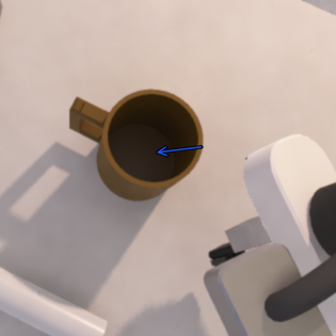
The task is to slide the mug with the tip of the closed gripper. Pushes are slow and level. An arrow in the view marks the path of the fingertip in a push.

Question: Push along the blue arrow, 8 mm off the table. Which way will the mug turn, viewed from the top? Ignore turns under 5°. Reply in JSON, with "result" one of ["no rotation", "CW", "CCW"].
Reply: {"result": "no rotation"}
